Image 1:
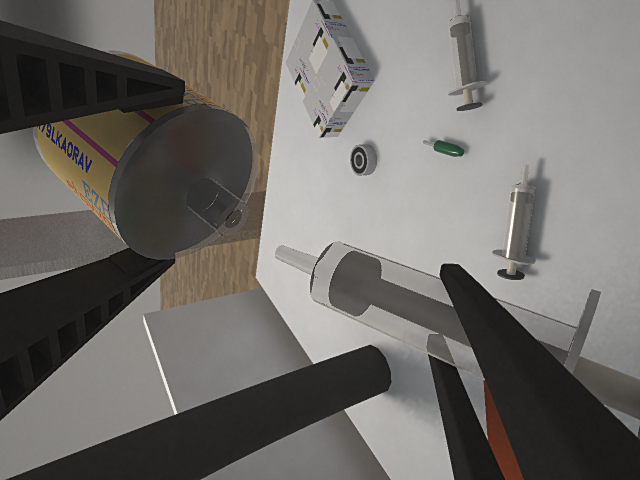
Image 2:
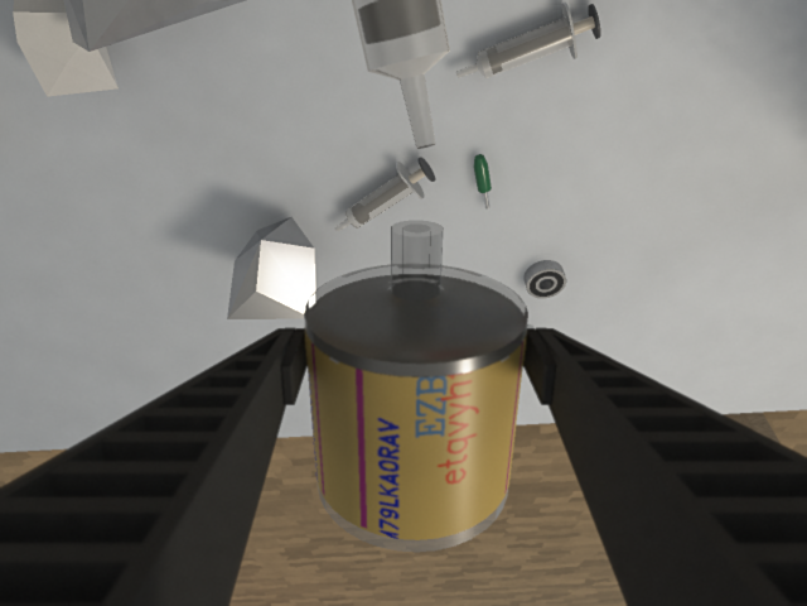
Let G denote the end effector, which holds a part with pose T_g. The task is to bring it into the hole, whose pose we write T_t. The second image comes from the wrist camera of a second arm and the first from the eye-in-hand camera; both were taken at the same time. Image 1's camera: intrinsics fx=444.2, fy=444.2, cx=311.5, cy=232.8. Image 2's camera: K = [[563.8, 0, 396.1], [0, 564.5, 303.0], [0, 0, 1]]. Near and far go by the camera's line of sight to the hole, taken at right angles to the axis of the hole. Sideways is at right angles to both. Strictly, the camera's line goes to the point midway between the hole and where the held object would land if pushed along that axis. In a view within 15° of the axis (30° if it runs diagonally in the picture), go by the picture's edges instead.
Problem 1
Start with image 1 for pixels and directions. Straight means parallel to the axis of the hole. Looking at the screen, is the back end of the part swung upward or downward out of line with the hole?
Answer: upward
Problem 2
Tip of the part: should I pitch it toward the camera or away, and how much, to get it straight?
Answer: Toward, 6°
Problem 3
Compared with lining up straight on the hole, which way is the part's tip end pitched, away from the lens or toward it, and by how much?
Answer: Away from the lens, 6°
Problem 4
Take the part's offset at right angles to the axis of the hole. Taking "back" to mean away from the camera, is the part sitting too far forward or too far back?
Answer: too far back
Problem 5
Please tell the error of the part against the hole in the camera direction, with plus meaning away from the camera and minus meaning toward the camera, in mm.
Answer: +3 mm
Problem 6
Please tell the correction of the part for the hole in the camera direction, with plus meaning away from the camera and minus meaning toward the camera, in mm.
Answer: -3 mm
